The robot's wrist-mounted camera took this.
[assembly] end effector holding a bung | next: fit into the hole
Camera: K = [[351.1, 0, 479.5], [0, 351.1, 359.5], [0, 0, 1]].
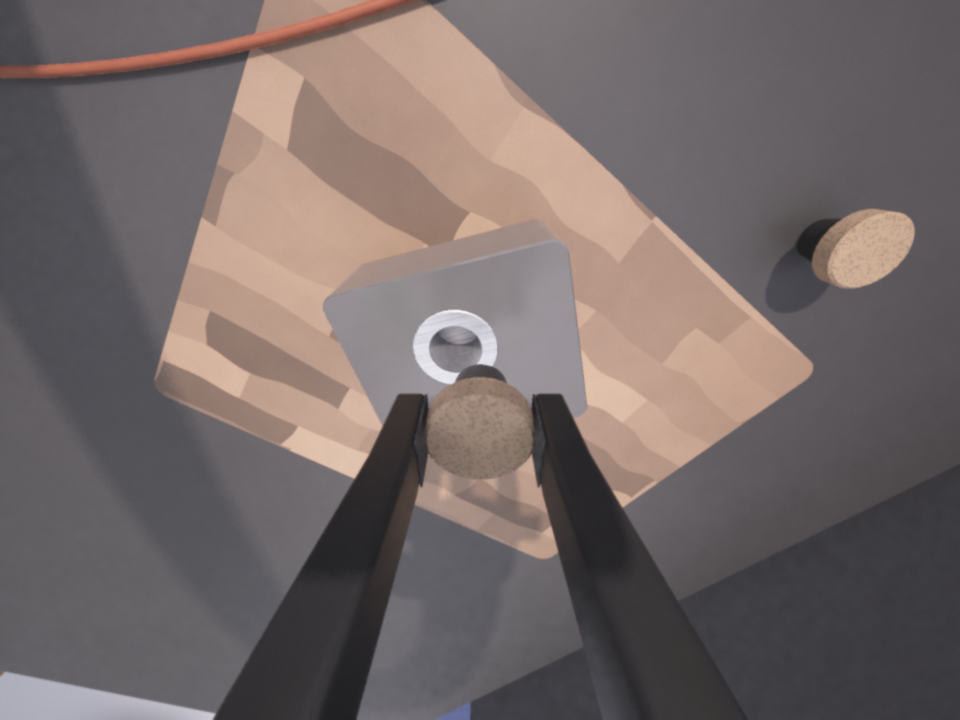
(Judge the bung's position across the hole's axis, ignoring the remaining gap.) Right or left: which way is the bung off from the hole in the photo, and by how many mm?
Right, 9.6 mm
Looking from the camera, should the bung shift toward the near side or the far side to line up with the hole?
Far side
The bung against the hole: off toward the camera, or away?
toward the camera
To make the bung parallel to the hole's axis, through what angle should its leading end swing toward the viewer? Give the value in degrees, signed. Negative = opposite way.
1
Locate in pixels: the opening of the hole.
(455, 350)
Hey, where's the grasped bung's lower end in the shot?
(480, 386)
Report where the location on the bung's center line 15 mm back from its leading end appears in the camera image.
(480, 416)
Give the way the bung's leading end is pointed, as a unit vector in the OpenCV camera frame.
[0.01, -0.50, 0.87]
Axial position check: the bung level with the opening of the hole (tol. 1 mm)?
No
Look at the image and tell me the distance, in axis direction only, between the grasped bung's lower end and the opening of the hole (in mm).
27.8
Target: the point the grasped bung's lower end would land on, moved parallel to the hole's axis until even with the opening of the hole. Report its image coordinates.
(480, 345)
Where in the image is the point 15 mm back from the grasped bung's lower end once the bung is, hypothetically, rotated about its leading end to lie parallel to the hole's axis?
(480, 417)
